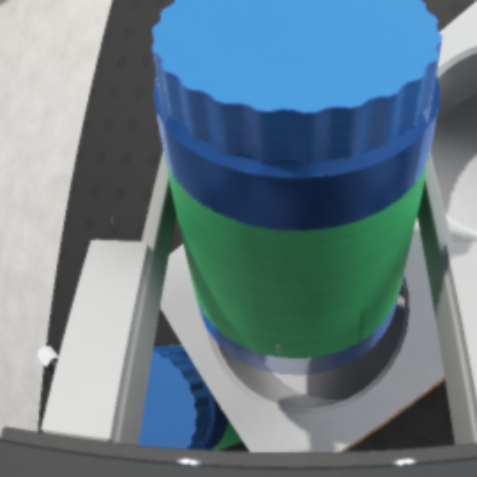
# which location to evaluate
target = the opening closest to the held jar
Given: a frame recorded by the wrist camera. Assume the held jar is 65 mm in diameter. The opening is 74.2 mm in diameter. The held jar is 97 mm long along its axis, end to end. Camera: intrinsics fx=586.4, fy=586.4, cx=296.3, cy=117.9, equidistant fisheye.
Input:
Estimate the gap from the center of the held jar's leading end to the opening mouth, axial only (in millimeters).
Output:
23.1 mm

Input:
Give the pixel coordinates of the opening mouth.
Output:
(301, 308)

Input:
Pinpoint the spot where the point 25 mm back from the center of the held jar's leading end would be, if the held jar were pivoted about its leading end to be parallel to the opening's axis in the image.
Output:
(269, 280)

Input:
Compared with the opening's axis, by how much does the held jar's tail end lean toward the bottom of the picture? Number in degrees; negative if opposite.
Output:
-32

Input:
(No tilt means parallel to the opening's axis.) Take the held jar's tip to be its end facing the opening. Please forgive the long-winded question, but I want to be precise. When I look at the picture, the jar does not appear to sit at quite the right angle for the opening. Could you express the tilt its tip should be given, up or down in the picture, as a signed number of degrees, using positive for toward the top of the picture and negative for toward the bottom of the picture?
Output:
+32°

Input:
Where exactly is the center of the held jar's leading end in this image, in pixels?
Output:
(296, 288)

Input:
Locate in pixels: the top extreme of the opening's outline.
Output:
(327, 211)

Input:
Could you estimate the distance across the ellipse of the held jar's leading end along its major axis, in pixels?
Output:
187 px

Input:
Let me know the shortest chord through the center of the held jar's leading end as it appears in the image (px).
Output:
152 px

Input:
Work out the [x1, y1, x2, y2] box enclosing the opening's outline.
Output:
[210, 209, 403, 408]

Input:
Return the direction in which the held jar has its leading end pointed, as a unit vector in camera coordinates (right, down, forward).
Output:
[0.00, 0.78, 0.63]

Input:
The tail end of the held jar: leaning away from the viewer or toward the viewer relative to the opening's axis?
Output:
toward

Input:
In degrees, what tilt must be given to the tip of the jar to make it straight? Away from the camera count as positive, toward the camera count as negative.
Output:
-9°

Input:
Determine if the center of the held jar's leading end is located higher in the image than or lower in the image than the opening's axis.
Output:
higher

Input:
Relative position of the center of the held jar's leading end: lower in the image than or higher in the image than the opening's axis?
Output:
higher

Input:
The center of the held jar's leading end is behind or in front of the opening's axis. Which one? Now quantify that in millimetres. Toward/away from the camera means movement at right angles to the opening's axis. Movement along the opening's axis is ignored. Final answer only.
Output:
in front, 4.2 mm

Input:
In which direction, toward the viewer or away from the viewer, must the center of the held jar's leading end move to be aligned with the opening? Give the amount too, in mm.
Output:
away, 4.2 mm

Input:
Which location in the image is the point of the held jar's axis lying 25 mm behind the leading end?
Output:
(296, 241)
